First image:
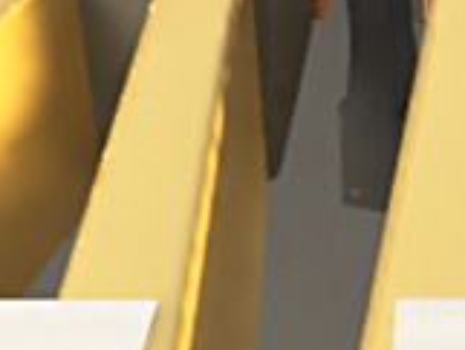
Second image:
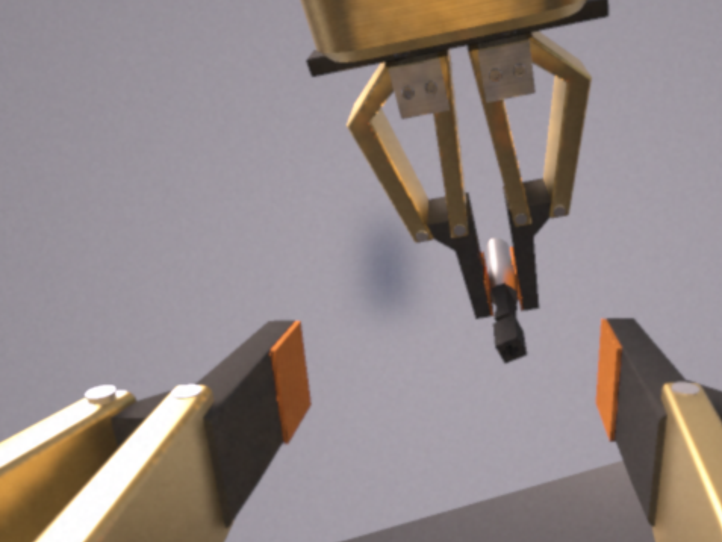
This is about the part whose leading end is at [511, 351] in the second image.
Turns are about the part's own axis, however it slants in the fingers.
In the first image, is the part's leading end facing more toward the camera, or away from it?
away

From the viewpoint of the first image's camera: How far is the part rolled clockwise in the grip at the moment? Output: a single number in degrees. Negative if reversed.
16
